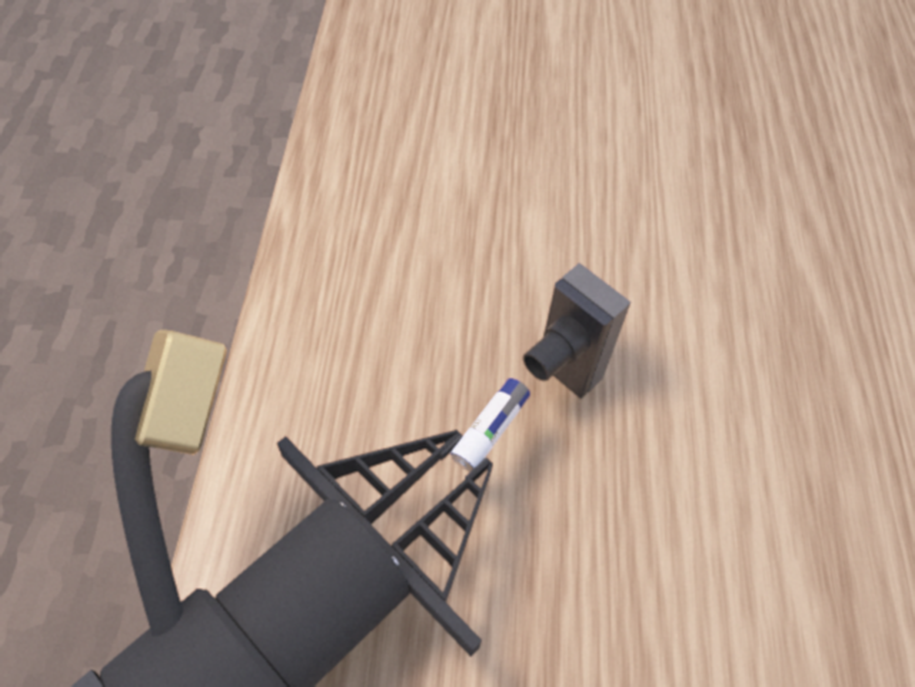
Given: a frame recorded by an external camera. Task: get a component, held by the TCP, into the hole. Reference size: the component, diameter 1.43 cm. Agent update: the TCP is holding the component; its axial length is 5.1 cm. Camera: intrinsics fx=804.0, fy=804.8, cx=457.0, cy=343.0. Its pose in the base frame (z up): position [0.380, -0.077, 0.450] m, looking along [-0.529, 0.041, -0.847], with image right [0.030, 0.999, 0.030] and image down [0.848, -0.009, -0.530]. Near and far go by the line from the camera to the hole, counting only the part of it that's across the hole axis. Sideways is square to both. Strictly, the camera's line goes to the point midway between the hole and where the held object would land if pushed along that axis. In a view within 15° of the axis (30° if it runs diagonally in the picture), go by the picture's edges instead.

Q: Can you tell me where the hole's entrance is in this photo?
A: [535, 367]

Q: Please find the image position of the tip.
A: [519, 387]

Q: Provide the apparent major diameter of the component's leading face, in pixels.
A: 28

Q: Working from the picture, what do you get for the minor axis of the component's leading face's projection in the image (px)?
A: 12

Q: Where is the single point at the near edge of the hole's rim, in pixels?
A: [540, 363]

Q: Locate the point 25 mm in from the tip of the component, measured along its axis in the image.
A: [491, 424]

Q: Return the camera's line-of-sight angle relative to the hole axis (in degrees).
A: 63.9

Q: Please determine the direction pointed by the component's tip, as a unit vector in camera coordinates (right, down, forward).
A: [0.58, -0.70, 0.41]

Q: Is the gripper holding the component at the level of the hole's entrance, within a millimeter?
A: No

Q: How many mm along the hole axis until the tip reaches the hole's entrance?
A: 12.7 mm

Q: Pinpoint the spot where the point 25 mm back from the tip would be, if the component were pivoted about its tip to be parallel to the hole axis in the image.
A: [484, 418]

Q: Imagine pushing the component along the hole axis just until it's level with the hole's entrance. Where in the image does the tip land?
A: [536, 372]

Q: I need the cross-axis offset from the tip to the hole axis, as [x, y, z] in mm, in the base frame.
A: [-0.8, -0.7, 3.1]

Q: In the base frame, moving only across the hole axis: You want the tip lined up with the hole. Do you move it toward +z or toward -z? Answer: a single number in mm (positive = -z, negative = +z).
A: -3.1

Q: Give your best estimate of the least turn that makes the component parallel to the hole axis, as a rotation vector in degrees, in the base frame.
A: [-2, -2, -10]

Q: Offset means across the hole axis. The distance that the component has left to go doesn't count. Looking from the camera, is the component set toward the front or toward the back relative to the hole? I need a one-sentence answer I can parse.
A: It is set toward the back.

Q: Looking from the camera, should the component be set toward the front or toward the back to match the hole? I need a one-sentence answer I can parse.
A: It should be set toward the front.
